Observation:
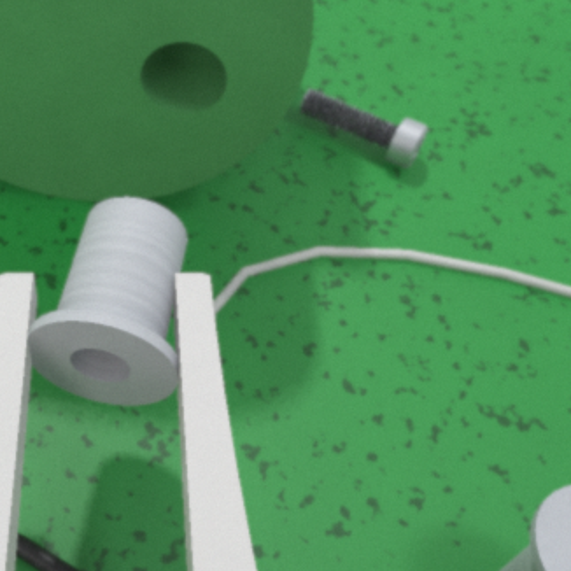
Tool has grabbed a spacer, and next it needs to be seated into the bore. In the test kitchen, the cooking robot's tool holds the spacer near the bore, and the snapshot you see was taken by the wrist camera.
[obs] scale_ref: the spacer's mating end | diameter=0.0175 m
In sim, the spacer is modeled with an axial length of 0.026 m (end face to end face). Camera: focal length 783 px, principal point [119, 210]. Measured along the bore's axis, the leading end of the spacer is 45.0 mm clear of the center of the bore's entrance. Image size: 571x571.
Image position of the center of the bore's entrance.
[183, 79]
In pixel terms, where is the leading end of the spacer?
[136, 232]
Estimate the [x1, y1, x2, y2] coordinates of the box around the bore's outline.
[140, 42, 227, 113]
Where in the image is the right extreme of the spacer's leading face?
[186, 243]
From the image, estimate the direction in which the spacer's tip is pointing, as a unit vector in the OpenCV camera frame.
[0.22, -0.74, 0.63]
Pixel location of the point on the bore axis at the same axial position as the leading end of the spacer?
[162, 235]
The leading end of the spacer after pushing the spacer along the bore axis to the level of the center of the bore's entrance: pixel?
[162, 76]
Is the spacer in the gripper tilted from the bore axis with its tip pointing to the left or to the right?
Right
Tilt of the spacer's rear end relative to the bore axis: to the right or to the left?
Left
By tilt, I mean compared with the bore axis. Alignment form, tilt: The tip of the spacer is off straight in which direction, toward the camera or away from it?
The tip is off straight by 4° toward the camera.
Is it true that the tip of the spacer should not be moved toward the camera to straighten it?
Yes
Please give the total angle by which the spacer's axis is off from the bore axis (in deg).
6
